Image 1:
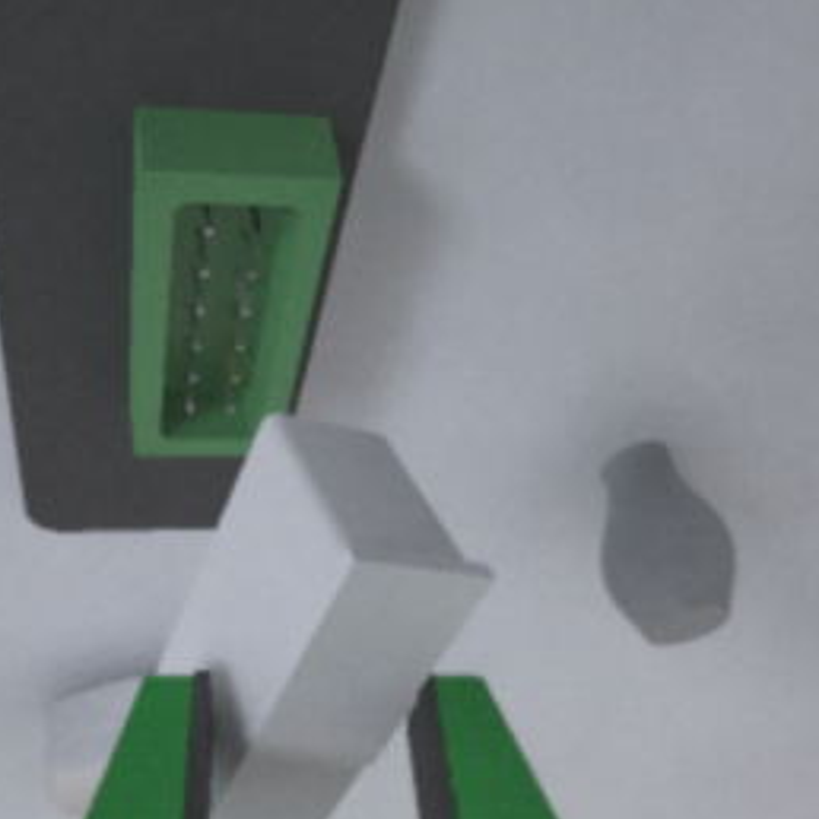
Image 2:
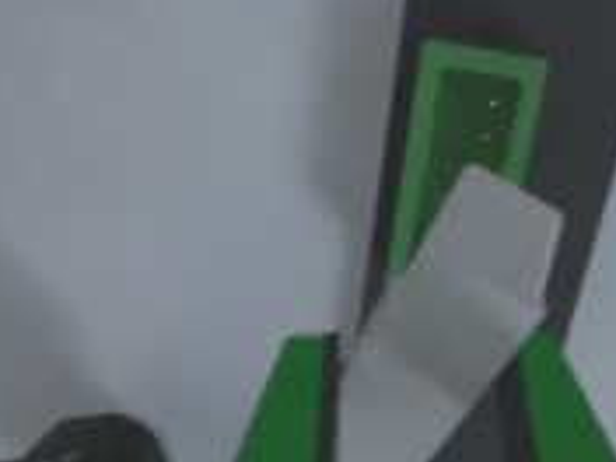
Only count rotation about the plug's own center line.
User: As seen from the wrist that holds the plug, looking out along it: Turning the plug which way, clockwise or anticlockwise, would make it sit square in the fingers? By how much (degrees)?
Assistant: Anticlockwise, 23 degrees
